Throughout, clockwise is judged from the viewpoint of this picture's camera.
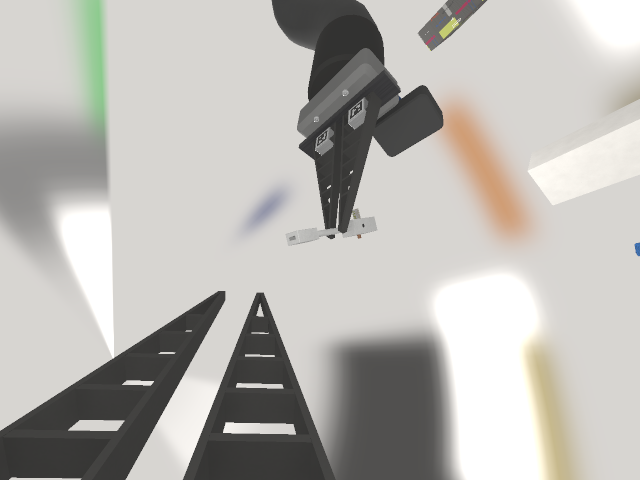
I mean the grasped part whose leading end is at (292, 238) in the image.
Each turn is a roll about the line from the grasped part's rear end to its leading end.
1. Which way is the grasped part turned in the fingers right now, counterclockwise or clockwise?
clockwise
